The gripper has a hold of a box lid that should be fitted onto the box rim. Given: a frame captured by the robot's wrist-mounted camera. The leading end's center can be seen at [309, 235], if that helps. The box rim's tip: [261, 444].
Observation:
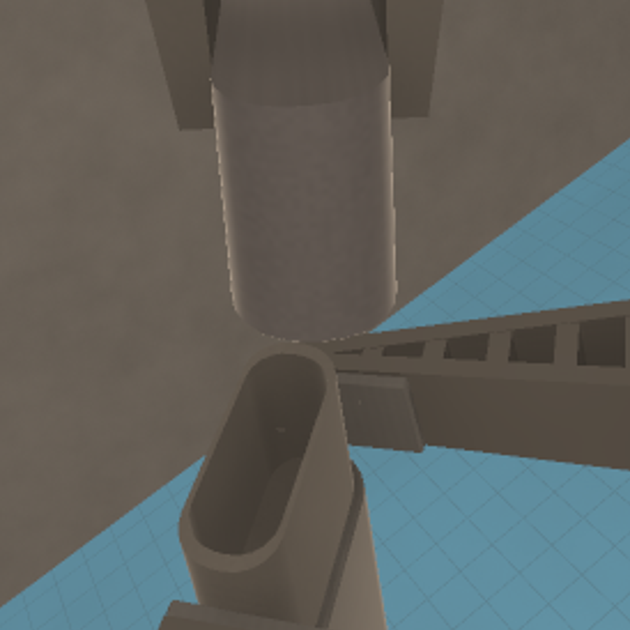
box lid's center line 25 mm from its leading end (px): [297, 50]
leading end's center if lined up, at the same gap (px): [223, 272]
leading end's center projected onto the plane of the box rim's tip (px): [338, 407]
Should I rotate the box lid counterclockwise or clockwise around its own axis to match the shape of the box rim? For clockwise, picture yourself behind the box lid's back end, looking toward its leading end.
clockwise
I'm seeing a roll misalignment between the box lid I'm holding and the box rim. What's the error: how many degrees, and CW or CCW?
19° CCW
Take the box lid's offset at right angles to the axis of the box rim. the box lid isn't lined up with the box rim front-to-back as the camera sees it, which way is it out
back, away from the camera
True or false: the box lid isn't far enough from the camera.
False
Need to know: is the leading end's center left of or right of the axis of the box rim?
right
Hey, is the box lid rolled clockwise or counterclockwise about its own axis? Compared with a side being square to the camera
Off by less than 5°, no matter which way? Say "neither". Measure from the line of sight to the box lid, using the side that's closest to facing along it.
neither
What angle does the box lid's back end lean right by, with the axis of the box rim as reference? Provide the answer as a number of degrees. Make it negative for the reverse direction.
+5
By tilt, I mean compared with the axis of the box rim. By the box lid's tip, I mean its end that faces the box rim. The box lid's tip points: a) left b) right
a
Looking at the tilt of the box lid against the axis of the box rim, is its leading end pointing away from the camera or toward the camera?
toward
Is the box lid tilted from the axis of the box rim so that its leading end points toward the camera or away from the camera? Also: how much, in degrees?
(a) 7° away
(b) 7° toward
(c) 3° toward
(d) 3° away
b
